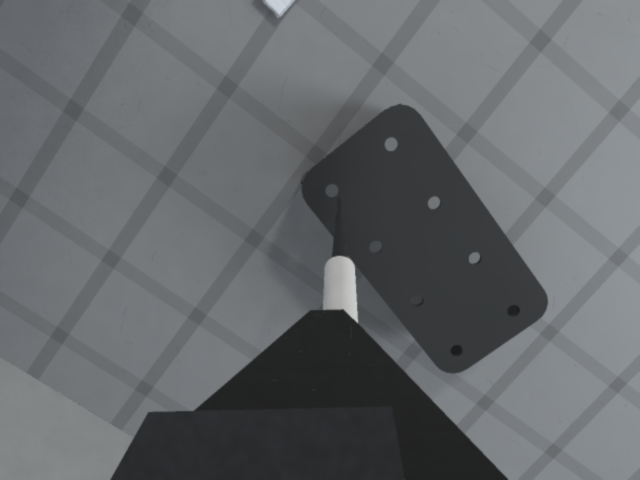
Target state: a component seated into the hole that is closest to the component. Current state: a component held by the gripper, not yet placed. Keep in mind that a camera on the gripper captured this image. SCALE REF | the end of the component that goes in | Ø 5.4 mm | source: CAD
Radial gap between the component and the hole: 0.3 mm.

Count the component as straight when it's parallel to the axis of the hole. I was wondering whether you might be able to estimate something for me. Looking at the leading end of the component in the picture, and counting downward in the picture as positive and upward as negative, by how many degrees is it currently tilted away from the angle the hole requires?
-18°
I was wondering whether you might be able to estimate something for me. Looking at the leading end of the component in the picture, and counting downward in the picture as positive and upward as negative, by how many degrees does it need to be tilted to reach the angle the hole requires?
+18°
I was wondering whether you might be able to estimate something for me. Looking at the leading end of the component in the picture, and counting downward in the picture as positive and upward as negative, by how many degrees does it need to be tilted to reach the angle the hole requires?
+18°
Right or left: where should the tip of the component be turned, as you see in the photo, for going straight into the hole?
left
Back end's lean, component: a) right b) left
b
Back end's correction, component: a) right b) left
a
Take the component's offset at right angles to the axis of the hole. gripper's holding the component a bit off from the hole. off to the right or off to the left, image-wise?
to the right
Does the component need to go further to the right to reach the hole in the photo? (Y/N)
N
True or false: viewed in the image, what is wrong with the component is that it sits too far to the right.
True
